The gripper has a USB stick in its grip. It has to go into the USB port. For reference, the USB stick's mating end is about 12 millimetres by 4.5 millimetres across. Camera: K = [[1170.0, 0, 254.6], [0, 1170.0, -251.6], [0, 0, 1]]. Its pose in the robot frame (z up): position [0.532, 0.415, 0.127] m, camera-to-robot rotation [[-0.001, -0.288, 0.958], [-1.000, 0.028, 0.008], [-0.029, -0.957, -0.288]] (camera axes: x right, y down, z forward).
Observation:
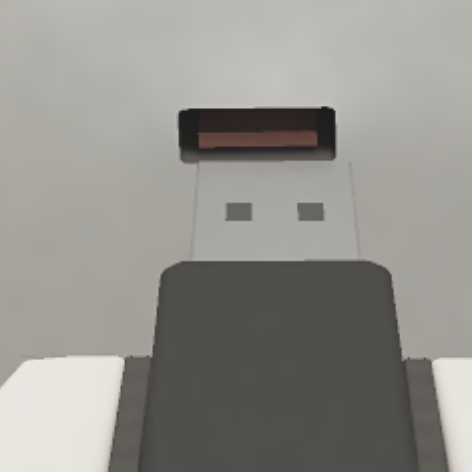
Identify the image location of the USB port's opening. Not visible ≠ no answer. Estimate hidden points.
(257, 135)
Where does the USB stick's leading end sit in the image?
(274, 182)
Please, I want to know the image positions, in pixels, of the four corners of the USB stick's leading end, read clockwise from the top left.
(197, 159), (351, 158), (349, 204), (198, 205)
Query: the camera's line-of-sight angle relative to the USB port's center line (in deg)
35°
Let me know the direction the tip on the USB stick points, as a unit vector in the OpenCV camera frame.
[0.01, -0.35, 0.94]
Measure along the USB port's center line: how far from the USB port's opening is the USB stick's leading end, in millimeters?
2.7 mm
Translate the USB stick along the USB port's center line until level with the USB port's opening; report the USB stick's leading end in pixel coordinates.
(274, 160)
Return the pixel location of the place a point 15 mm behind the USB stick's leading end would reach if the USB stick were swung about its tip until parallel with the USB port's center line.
(273, 327)
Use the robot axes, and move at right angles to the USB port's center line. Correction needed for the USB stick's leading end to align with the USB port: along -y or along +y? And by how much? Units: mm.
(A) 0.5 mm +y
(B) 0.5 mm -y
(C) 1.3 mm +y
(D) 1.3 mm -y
C
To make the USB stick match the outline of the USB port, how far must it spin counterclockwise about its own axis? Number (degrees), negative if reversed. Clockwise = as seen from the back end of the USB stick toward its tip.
+1
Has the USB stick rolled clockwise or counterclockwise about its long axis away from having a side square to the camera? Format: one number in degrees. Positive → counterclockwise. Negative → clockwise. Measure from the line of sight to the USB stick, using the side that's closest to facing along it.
0
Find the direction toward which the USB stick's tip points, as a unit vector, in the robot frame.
[1.00, -0.01, 0.07]
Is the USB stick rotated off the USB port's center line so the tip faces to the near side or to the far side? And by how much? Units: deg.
near side, 4°
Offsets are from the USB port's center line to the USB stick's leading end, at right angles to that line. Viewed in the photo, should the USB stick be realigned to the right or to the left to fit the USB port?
Left
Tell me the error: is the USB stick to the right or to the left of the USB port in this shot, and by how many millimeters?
To the right, 1.4 millimeters
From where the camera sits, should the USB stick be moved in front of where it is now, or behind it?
in front
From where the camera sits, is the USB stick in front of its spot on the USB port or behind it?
behind
